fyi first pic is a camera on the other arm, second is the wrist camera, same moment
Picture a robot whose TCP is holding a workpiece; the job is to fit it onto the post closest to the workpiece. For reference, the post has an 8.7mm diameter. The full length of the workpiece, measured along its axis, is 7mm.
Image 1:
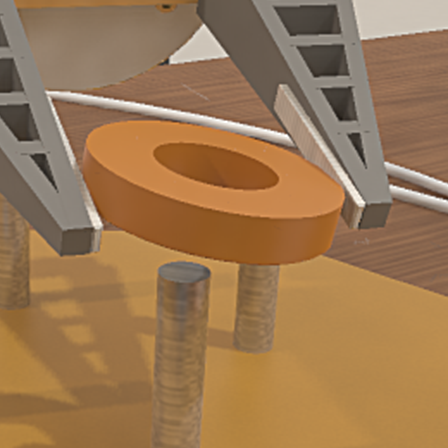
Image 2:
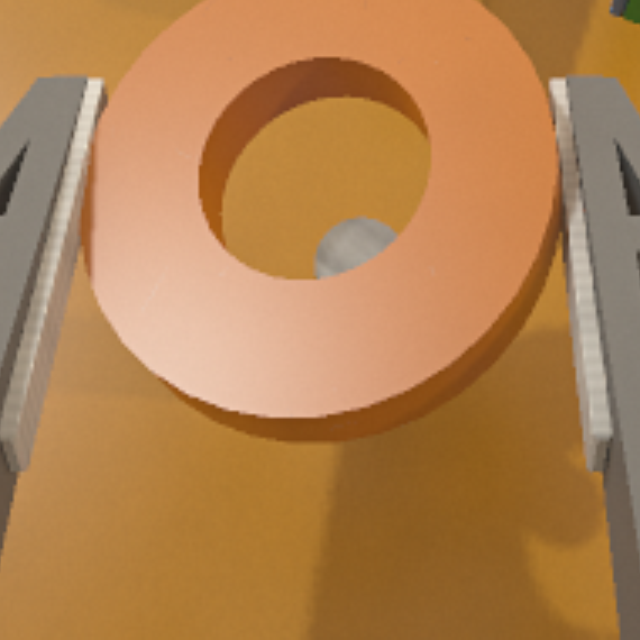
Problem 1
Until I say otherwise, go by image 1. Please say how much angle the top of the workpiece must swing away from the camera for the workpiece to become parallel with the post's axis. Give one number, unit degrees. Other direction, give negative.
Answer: -1

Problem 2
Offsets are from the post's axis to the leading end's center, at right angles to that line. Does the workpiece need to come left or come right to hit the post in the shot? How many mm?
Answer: Left, 2.8 mm

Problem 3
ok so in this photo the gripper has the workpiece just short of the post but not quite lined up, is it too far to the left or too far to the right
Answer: too far to the right

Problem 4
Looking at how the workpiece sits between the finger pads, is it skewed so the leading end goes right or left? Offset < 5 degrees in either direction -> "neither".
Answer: left

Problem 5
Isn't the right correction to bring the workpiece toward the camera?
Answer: No

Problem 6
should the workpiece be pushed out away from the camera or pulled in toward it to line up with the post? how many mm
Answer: pushed out away from the camera, 1.0 mm
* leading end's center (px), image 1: (205, 210)
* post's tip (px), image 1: (184, 271)
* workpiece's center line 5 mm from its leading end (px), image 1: (212, 180)
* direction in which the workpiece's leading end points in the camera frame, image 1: [-0.20, 0.88, 0.44]
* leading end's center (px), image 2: (331, 199)
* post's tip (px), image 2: (360, 262)
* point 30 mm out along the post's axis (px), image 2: (350, 131)
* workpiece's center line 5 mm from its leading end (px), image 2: (319, 175)
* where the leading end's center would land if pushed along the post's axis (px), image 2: (336, 242)
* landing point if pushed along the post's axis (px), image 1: (201, 275)

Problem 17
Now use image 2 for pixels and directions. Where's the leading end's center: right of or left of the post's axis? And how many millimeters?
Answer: 2.0 mm left

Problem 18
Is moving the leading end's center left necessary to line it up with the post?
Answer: no

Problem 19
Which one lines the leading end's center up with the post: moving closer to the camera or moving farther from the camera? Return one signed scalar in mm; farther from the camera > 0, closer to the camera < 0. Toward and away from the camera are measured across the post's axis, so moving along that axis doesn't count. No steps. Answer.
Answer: -2.2
